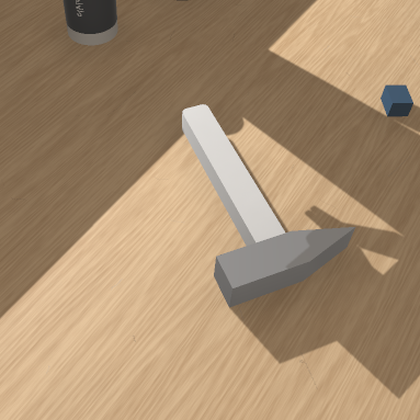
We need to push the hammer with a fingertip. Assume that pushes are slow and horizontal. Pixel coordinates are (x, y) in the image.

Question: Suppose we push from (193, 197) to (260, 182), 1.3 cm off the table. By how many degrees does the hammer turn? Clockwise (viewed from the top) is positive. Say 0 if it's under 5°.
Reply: 28
